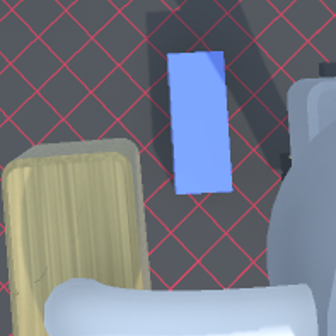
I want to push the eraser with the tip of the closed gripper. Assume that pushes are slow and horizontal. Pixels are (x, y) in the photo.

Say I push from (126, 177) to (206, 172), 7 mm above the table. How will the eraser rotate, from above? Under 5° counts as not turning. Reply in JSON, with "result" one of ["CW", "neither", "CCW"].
{"result": "CCW"}

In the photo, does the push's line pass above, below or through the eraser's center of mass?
Below it

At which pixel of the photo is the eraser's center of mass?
(198, 120)
